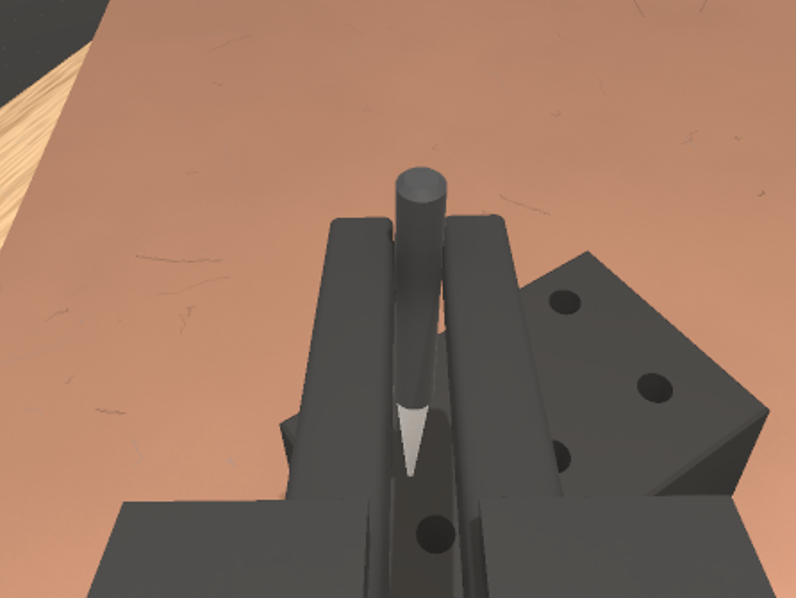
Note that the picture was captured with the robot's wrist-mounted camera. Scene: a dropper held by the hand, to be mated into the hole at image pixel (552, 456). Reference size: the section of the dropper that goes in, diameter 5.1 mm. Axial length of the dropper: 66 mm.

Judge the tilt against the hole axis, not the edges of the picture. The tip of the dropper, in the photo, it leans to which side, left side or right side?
left
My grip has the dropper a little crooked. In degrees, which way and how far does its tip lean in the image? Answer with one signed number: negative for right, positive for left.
2°
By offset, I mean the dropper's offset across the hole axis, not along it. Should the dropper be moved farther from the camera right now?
Yes
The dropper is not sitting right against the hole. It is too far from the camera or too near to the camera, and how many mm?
Too near to the camera, by 7.2 mm.
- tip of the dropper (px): (410, 473)
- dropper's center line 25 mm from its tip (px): (413, 385)
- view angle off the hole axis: 31 deg
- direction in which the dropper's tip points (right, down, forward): [0.00, 0.75, 0.66]
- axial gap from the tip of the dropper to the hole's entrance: 2.4 mm
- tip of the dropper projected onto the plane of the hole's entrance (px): (410, 480)
